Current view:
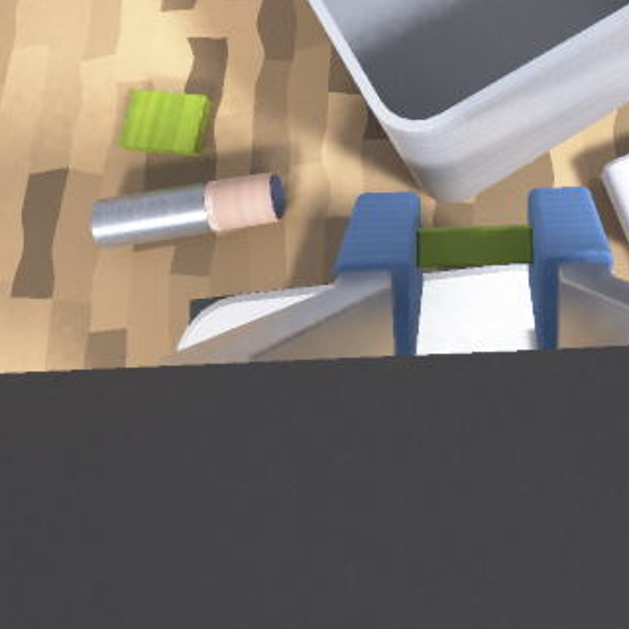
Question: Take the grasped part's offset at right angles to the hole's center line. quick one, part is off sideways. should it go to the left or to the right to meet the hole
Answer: to the right
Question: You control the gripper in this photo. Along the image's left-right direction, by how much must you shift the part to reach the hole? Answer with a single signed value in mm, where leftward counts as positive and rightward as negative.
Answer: -4.5 mm
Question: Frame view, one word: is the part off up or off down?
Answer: up
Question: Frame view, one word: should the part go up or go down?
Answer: down
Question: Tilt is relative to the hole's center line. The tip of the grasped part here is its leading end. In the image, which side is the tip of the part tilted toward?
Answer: Left
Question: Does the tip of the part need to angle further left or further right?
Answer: Further right
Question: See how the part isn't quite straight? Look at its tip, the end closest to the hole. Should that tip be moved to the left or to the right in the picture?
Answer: Right
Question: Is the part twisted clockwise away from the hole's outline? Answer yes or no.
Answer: Yes
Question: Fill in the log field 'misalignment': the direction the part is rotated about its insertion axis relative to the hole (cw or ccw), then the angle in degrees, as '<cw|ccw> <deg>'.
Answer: cw 4
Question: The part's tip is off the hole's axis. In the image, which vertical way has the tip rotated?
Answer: Up
